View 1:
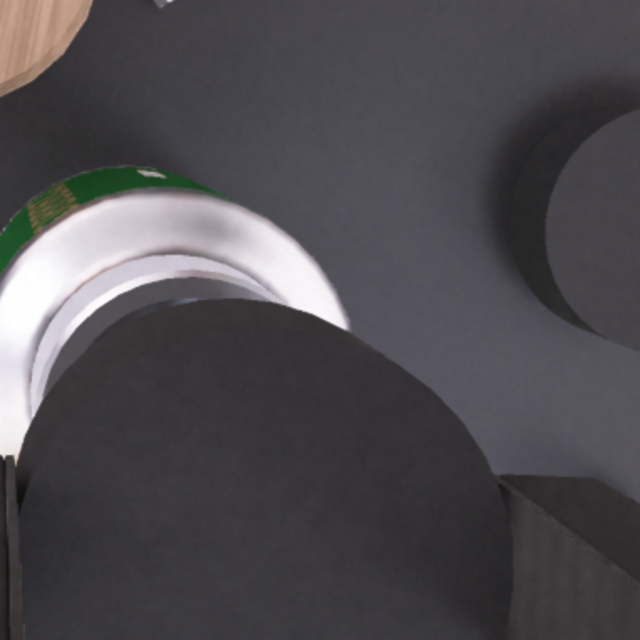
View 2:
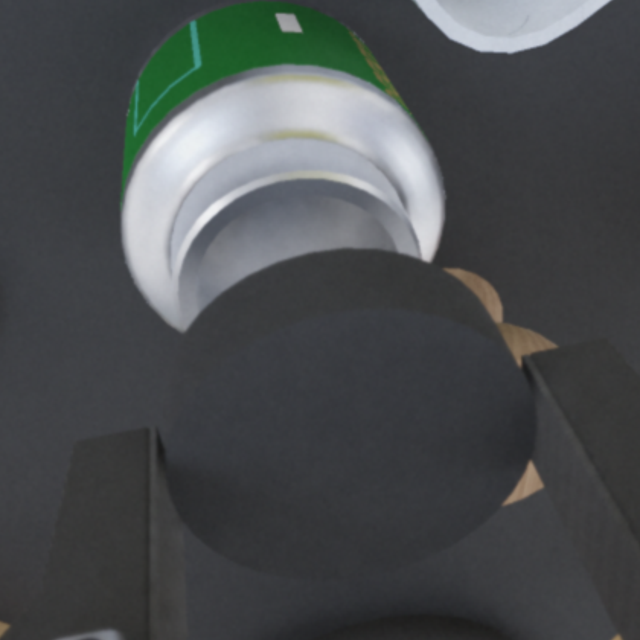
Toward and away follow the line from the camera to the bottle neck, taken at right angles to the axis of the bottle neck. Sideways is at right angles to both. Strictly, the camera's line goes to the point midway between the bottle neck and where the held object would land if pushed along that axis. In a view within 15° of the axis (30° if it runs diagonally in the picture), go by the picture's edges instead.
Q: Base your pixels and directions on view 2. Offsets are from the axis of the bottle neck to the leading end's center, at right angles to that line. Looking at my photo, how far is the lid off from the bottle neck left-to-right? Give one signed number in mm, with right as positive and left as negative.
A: +1 mm
